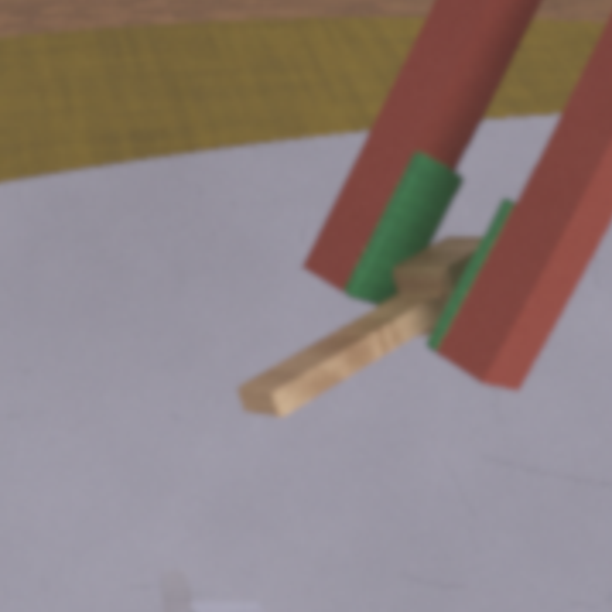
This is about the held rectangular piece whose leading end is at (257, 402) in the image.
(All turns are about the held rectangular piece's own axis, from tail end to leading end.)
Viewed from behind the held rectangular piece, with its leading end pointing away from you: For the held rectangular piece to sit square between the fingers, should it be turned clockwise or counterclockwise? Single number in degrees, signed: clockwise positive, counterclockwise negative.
-29
